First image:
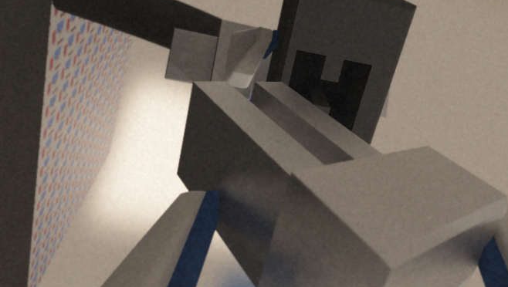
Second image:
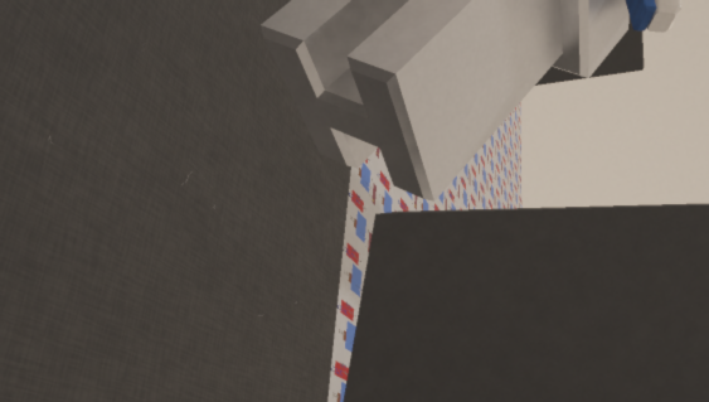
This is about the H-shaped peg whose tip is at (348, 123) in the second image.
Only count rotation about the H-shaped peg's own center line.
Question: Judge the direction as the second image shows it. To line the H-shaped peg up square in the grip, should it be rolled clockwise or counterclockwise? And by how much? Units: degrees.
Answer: Clockwise, 22°
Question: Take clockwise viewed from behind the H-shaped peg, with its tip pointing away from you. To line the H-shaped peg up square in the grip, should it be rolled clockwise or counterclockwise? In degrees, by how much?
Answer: Counterclockwise, 22°
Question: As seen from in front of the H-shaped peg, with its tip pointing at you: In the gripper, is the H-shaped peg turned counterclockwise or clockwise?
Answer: Counterclockwise
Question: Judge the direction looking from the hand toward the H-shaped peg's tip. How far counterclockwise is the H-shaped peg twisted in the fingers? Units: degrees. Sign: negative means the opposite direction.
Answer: -22
